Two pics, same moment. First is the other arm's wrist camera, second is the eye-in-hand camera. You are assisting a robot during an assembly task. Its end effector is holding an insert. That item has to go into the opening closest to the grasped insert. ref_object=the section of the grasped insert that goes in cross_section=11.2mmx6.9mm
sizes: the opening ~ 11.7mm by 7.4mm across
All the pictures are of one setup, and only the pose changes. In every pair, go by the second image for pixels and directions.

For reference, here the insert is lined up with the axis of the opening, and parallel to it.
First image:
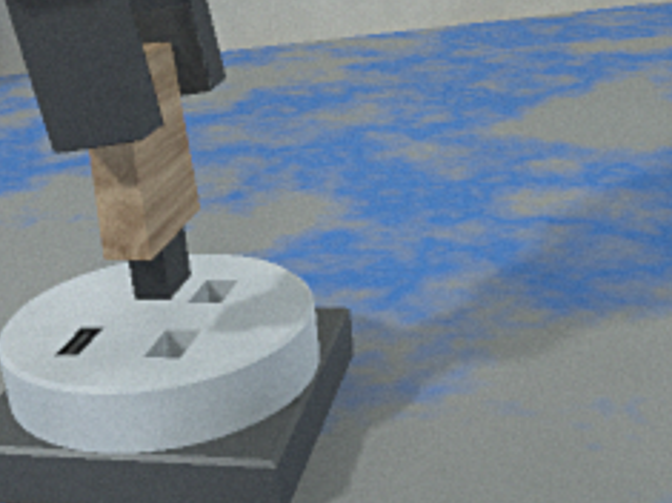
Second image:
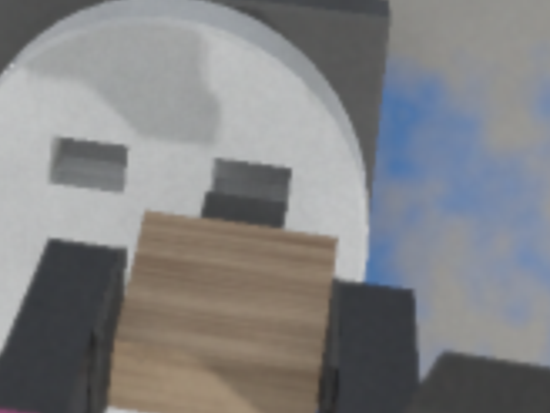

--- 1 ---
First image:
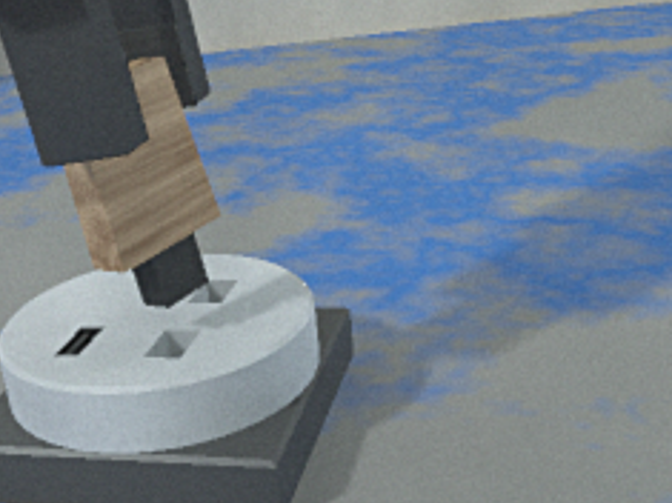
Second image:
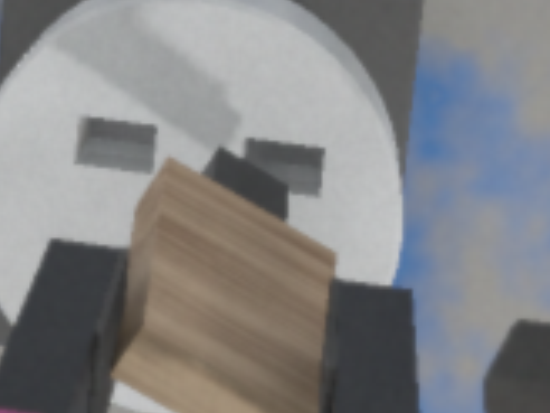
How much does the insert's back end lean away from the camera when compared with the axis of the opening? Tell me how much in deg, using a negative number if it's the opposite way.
9
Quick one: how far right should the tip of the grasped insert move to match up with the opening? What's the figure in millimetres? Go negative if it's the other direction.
5.3
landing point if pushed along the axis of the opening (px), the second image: [245, 161]

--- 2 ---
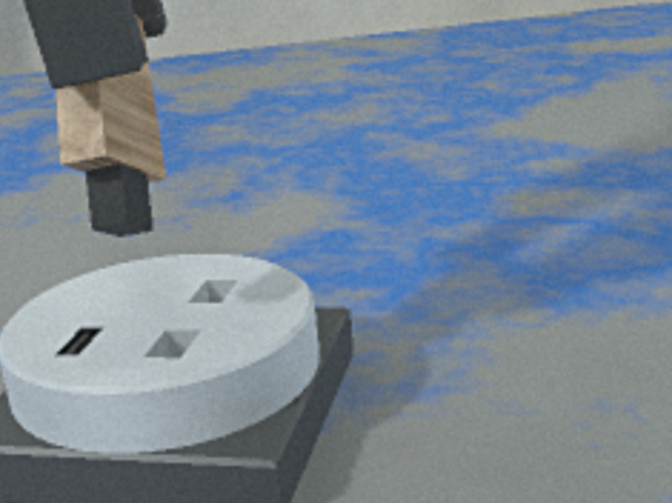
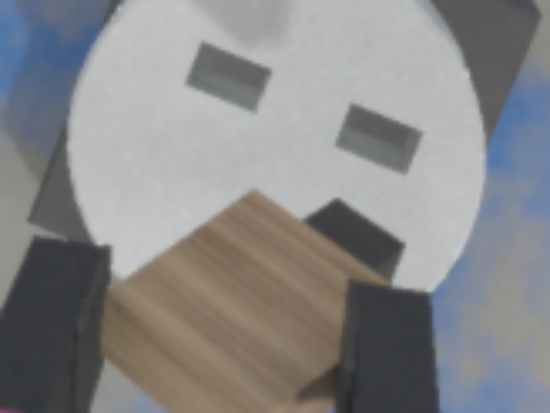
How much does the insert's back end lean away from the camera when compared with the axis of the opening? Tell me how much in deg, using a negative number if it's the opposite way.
-3
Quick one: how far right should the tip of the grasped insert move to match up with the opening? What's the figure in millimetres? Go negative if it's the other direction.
2.7
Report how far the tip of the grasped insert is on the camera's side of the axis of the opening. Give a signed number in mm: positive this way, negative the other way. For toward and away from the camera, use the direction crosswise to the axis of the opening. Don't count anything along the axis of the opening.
-5.6
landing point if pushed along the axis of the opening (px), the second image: [362, 175]

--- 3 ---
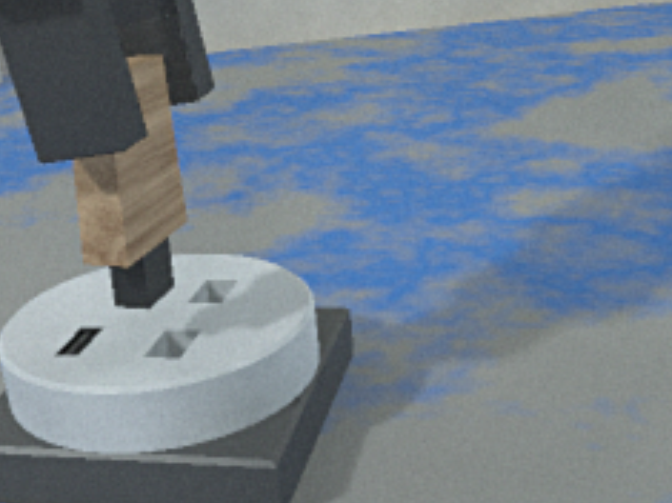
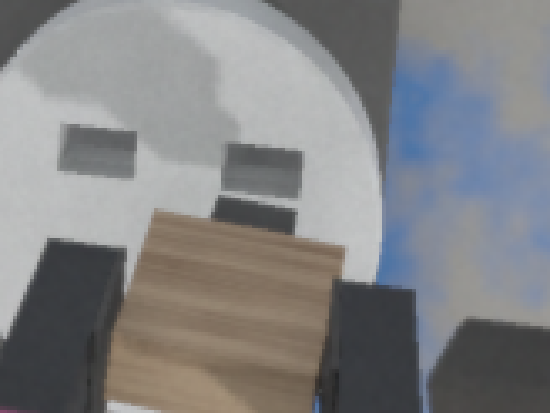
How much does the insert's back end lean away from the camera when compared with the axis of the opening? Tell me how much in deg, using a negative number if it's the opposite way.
-1
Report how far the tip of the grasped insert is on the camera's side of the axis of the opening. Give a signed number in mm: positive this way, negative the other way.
-4.0
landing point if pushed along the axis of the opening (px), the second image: [259, 197]
